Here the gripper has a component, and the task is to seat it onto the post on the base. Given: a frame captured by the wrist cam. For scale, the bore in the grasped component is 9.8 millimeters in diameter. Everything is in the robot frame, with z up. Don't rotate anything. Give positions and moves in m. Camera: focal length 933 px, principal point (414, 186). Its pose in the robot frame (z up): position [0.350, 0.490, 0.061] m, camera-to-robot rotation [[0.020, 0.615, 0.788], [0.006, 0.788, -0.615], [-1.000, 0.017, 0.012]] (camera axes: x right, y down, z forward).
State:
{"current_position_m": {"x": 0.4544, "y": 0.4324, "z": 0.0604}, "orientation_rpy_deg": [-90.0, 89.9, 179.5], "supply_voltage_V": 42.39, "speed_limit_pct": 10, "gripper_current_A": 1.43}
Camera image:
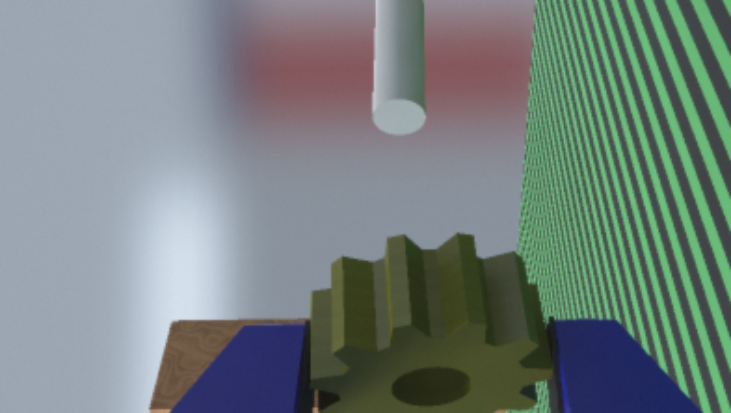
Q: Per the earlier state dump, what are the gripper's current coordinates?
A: {"x": 0.4544, "y": 0.4324, "z": 0.0604}
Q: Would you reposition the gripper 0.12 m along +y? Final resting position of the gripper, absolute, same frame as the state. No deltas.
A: {"x": 0.4544, "y": 0.5524, "z": 0.0604}
